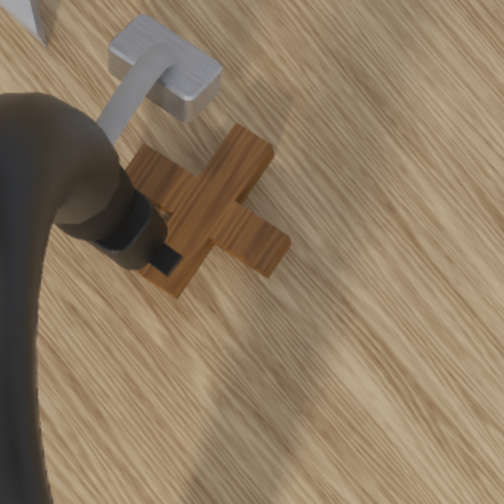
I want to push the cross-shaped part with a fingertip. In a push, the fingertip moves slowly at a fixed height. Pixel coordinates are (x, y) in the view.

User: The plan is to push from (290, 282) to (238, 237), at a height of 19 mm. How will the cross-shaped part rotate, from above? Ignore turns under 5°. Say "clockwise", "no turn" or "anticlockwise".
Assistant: no turn
